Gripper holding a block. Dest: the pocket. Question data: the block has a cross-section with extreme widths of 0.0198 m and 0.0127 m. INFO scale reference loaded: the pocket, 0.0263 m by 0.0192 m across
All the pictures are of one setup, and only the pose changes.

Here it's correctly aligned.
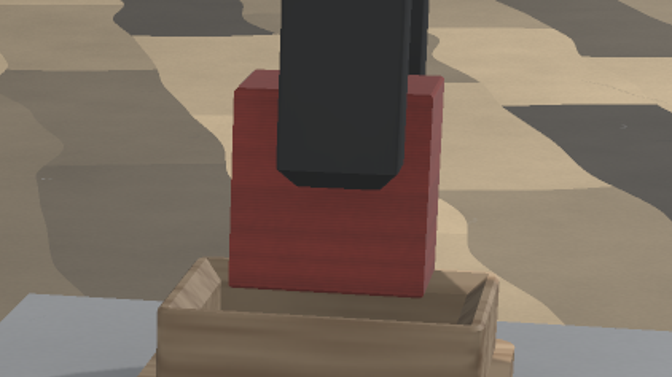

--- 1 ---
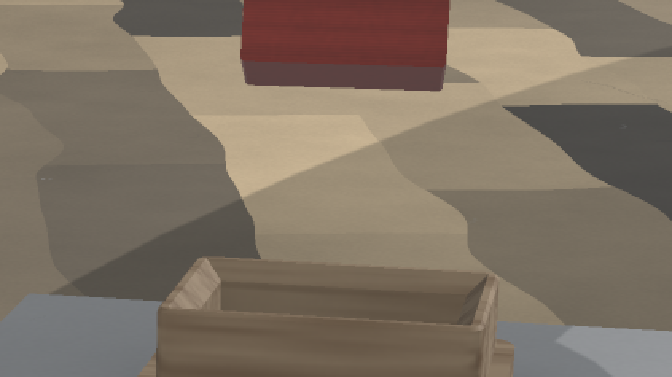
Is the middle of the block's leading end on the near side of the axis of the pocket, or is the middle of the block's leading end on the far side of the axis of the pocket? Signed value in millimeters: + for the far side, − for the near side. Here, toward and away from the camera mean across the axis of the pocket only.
-6.4
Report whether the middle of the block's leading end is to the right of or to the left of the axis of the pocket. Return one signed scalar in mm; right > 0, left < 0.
0.2
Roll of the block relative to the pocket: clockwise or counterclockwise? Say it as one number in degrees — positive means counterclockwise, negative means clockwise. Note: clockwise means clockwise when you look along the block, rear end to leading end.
6
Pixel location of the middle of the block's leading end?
(342, 76)
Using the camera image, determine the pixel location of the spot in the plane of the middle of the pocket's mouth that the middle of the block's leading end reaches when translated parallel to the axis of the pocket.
(333, 304)

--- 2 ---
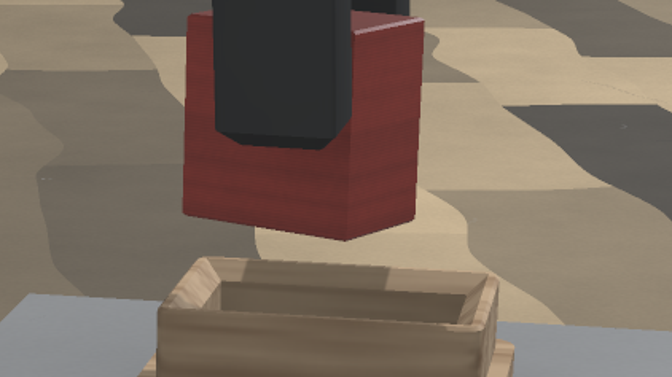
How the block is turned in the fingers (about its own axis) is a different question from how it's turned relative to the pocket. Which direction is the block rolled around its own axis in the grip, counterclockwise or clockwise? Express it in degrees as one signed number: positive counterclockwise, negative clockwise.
-19
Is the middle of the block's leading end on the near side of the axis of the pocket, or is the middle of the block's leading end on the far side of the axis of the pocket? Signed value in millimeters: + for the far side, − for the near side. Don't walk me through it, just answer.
-3.9
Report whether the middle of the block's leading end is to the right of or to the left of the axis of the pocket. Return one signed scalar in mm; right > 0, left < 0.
-3.8
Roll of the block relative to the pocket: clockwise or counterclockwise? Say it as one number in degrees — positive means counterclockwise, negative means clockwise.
-26
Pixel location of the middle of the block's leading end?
(297, 218)
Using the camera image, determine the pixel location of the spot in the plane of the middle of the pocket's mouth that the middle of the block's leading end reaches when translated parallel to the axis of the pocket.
(294, 297)

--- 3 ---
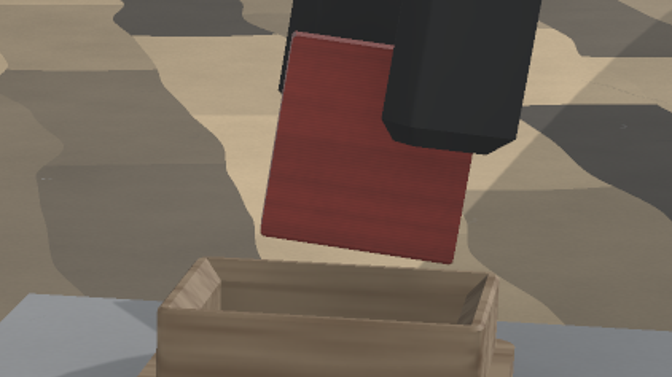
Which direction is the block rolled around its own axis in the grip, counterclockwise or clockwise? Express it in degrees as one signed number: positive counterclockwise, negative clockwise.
-24
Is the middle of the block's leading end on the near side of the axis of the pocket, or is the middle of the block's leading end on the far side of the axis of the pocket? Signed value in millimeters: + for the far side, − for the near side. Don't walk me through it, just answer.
3.8
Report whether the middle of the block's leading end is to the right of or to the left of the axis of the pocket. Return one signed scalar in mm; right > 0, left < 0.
2.1
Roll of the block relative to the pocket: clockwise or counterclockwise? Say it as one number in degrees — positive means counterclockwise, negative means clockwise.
8
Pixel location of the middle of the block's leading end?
(354, 243)
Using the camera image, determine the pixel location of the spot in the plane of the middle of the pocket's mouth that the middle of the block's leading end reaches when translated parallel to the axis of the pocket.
(352, 282)

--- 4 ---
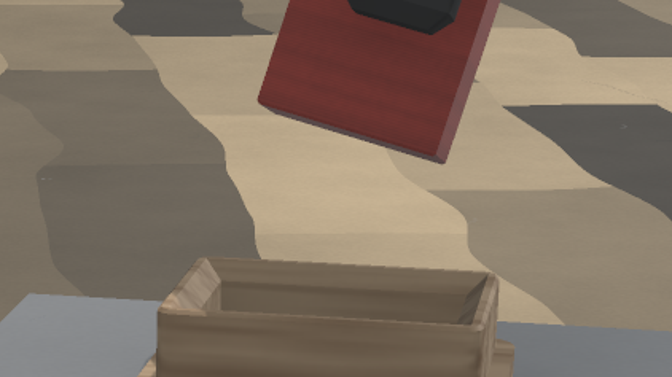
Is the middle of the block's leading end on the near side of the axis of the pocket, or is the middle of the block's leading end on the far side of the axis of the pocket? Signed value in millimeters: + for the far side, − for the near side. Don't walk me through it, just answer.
15.3
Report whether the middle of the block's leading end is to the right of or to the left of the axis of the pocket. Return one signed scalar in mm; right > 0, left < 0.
1.4
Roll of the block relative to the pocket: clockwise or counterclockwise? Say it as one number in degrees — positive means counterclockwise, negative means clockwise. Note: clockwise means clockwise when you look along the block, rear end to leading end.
-2
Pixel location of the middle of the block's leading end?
(351, 134)
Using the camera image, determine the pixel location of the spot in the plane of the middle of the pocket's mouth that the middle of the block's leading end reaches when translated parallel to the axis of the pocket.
(346, 257)

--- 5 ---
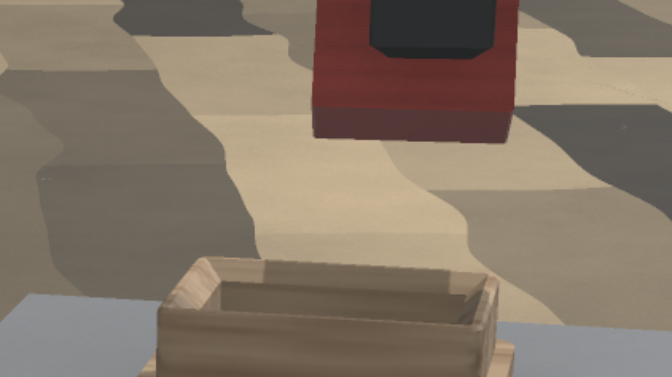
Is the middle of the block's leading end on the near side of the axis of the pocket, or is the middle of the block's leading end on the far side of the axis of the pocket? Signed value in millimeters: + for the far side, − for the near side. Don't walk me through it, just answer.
-1.1
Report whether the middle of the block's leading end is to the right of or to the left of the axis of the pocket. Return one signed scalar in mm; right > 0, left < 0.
7.2
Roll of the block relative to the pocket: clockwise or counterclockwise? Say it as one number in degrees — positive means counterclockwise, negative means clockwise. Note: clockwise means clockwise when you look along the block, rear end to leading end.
6
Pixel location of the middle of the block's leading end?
(410, 125)
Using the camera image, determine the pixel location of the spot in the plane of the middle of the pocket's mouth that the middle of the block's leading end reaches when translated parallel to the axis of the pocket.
(402, 294)
